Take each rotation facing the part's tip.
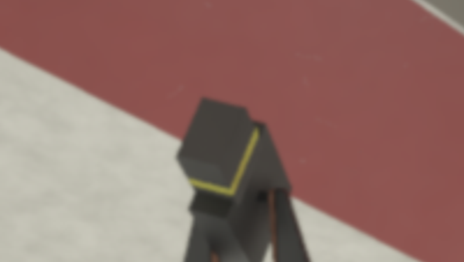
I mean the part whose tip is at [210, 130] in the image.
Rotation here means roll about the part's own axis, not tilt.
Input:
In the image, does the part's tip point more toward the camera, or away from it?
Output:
Toward
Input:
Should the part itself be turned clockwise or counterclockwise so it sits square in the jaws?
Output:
Counterclockwise
